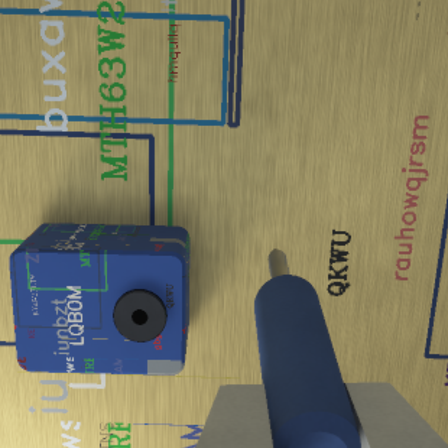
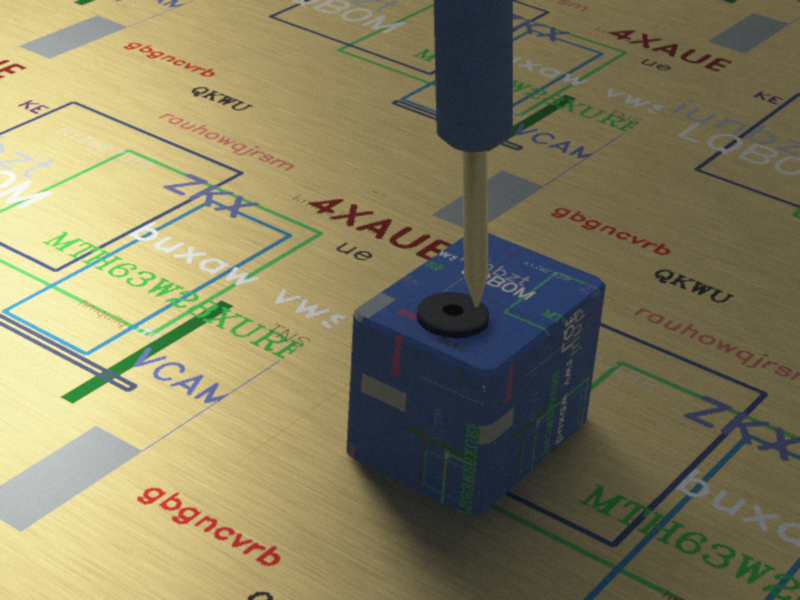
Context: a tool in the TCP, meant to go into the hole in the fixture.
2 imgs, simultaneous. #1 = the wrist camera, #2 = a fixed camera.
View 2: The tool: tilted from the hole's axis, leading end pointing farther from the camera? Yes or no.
No
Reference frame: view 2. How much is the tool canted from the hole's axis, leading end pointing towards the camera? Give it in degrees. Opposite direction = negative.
3
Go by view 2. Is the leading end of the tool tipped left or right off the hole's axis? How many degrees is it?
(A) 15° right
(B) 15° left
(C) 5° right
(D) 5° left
C
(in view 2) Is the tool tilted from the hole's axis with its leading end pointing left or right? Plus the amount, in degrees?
5° right
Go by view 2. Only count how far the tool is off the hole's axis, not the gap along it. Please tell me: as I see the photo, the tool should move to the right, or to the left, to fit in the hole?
To the left
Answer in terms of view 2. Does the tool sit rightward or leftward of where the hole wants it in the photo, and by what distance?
Rightward, 4 mm
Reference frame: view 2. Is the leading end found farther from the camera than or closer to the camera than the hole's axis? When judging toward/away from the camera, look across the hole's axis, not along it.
Closer
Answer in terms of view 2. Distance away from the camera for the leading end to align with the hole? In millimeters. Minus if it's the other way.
43
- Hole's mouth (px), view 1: [139, 317]
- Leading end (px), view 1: [275, 249]
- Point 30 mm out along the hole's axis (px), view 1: [128, 354]
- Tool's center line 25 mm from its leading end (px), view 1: [283, 289]
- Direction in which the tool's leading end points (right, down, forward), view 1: [0.00, -0.50, 0.86]
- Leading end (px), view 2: [476, 306]
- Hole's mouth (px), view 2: [453, 310]
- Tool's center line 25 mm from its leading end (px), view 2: [475, 177]
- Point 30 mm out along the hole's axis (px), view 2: [464, 182]
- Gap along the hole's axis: 28 mm
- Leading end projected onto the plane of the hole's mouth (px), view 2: [463, 435]
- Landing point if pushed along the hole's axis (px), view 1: [268, 225]
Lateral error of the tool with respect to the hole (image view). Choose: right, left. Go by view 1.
Right
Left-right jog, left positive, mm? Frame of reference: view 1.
35 mm
